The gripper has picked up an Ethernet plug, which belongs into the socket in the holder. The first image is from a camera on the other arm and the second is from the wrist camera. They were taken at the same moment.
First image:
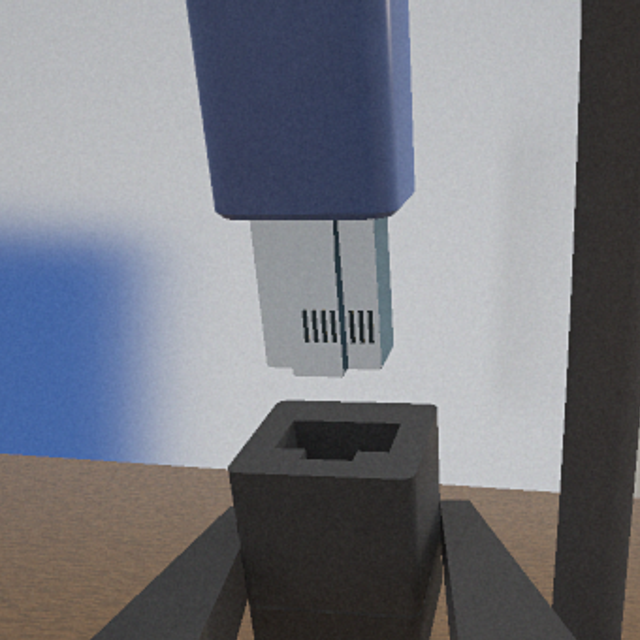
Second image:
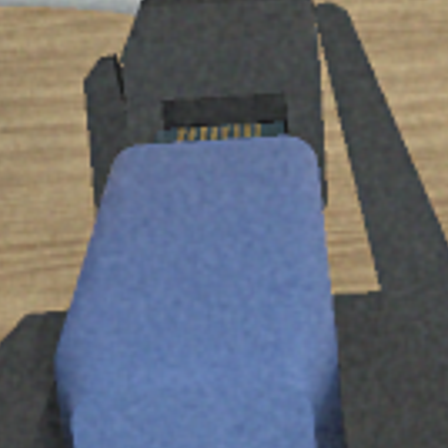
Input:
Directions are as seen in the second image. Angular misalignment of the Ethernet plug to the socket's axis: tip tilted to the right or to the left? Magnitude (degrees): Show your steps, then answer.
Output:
Tip at (223, 159)
50 mm back along its center line: (202, 416)
If it were straight, that would be at (200, 417)
The difference has a component of 1.8 px to the right
At about 16.43 px/mm, that's 1.8 / 16.43 = 0.1 mm
Its back end leans asin(0.1 / 50) = 0° that way
Answer: 0°

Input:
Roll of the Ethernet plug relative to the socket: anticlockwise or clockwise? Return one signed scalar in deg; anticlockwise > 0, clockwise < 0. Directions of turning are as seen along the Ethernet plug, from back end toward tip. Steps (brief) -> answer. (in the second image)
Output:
Across its tip, its midline runs from (160, 163) to (286, 155)
Matched to the socket, that would run from (160, 163) to (286, 155)
So it's rolled about 0°
Answer: 0
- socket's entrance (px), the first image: (339, 435)
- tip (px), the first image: (332, 358)
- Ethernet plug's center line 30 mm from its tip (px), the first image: (304, 27)
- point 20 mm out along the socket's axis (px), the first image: (323, 246)
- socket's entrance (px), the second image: (226, 131)
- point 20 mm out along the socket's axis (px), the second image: (220, 201)
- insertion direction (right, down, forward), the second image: [-0.02, -0.36, 0.93]
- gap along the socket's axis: 8.7 mm
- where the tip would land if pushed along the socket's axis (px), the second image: (225, 131)
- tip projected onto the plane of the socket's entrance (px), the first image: (338, 435)
